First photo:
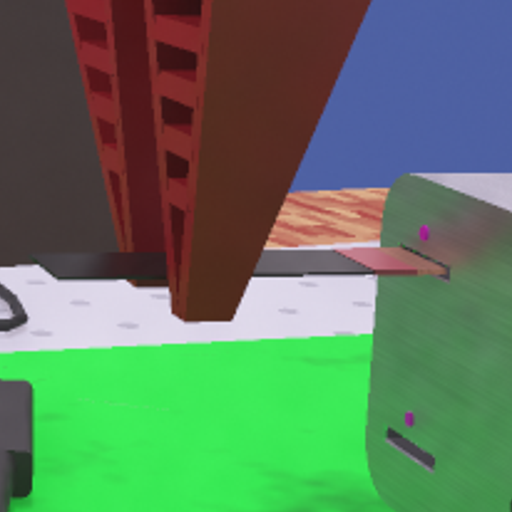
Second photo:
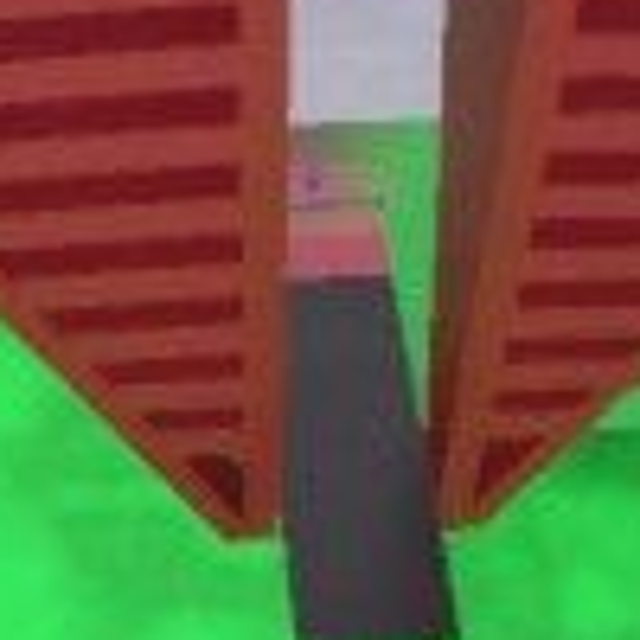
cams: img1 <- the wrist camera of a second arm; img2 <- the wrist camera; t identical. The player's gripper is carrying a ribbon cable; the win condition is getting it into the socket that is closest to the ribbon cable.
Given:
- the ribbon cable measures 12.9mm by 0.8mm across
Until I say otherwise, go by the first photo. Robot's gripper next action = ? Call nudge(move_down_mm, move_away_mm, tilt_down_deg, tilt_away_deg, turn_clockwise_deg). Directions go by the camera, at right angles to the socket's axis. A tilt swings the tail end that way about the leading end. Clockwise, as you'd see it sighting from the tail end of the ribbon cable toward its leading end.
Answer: nudge(0.3, 0.1, 0, 0, 0)
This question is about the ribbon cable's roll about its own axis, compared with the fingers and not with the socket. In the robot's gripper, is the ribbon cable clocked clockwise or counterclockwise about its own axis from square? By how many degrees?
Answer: 0 deg
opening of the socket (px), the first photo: [423, 262]
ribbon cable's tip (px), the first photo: [422, 260]
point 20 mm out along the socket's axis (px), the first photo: [281, 265]
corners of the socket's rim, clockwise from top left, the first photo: [399, 245], [449, 268], [448, 281], [398, 257]
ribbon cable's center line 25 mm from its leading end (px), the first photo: [243, 263]
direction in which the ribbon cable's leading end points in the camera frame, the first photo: [0.95, 0.01, 0.33]
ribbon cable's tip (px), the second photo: [311, 210]
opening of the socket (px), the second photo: [311, 211]
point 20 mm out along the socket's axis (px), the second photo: [335, 357]
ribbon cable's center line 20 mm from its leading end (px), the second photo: [335, 356]
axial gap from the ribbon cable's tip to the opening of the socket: 0.2 mm
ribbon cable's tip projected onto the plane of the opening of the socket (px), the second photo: [311, 209]
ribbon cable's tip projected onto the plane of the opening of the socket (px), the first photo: [423, 260]
